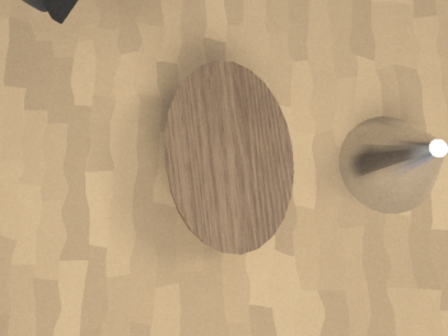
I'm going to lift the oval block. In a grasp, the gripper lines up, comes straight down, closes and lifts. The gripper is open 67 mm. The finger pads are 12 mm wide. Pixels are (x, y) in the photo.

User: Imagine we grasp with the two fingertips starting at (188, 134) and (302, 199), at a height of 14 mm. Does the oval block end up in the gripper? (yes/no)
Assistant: no
